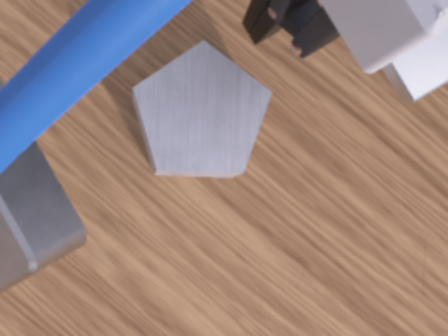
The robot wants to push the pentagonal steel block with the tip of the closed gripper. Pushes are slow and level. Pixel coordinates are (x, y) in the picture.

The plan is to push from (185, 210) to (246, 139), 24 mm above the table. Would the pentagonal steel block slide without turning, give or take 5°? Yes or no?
No
